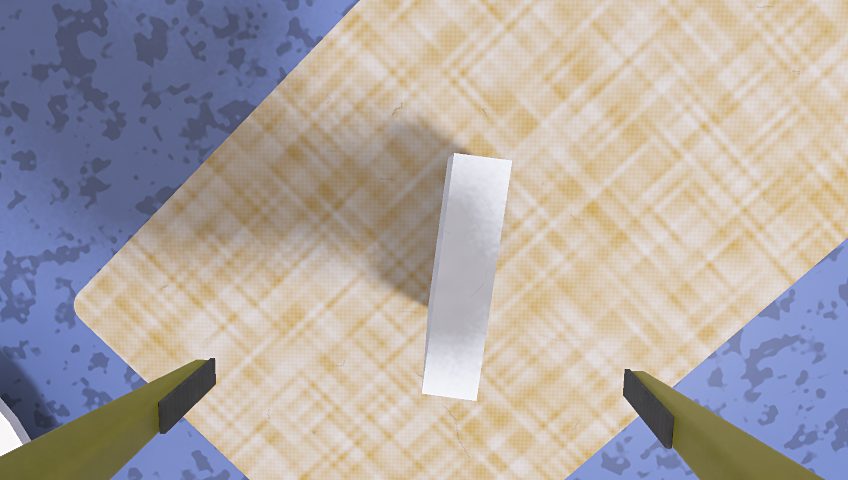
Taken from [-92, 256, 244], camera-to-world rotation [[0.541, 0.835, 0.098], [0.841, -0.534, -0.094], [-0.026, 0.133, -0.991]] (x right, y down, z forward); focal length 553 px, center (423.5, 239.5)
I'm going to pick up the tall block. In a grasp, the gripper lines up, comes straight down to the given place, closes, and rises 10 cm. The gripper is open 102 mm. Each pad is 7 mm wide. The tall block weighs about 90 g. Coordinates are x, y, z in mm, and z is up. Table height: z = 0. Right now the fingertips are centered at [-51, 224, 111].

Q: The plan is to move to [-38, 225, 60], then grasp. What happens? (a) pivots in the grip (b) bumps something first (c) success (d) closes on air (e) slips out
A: c
